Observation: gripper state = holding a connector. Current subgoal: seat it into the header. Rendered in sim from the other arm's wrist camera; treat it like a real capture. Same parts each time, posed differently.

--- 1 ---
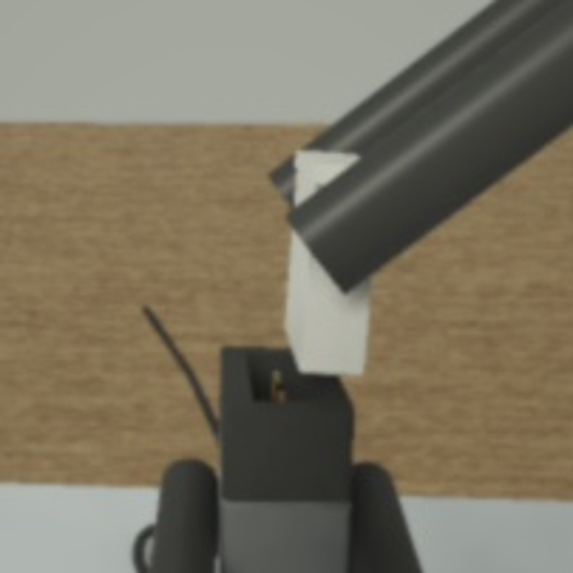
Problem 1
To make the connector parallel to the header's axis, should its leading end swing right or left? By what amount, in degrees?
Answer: 3° right
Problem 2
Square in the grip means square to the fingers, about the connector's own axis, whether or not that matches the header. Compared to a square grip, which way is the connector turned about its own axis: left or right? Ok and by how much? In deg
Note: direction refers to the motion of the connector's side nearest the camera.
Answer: 0°
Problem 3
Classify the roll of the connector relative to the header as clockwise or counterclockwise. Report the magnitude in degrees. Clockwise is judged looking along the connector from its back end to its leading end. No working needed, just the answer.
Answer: 0°
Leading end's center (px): (320, 351)

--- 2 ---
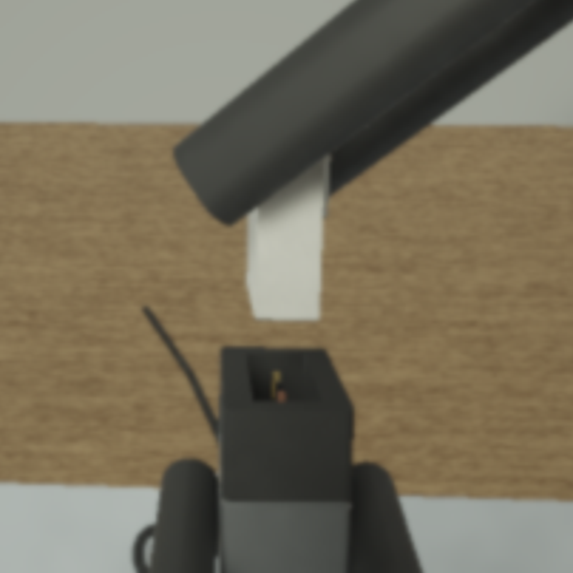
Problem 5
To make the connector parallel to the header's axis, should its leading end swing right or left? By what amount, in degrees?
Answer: 0°
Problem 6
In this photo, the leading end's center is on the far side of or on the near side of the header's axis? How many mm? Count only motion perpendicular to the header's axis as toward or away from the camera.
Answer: 0.1 mm to the near side
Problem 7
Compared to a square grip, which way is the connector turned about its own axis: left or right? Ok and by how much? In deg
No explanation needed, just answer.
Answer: 25° right
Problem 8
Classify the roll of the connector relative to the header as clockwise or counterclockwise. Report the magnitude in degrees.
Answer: 0°
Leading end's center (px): (279, 302)

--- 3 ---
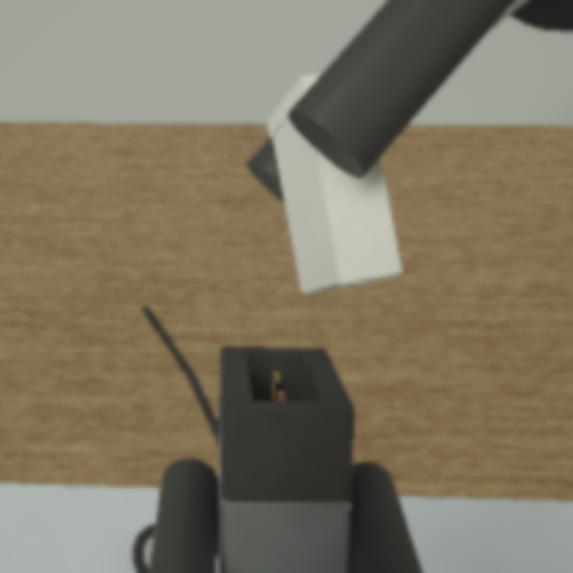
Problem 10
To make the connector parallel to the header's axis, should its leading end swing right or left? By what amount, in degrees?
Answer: 12° left
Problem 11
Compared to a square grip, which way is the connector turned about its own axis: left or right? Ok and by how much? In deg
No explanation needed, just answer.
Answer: 0°
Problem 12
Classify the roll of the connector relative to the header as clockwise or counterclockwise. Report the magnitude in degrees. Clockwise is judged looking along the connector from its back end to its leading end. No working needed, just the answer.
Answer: 7° counterclockwise
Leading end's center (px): (348, 285)

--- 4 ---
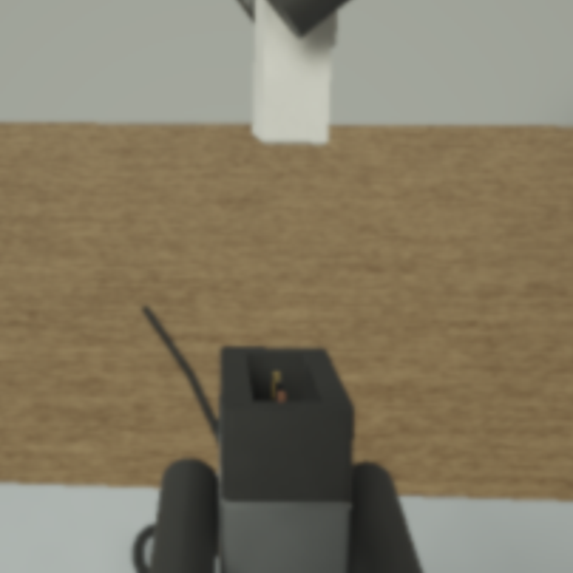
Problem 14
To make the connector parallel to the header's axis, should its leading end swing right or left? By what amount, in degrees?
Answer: 0°
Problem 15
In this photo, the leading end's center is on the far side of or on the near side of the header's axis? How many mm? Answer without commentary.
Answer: 0.0 mm
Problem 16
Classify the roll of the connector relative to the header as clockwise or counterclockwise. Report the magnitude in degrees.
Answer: 0°
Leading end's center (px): (287, 139)

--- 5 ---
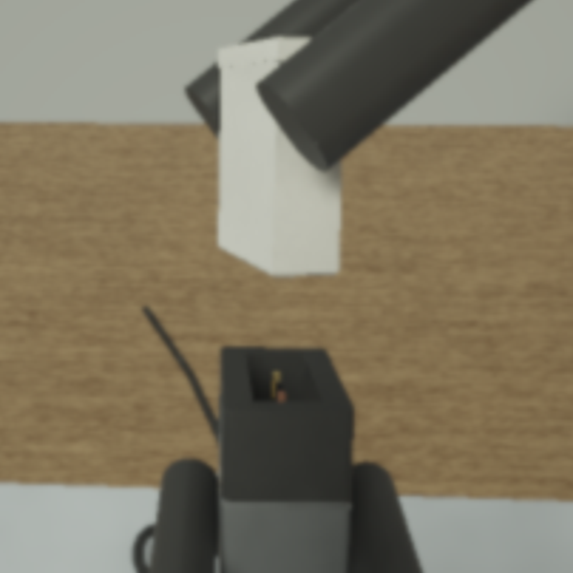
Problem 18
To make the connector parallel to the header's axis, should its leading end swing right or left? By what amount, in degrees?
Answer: 0°
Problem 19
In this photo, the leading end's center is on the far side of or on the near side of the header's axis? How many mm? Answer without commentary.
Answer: 8.7 mm to the near side
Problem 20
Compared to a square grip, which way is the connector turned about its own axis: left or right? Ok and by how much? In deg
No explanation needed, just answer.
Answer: 0°
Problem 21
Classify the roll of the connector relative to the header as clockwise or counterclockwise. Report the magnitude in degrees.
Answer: 14° counterclockwise
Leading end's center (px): (273, 260)
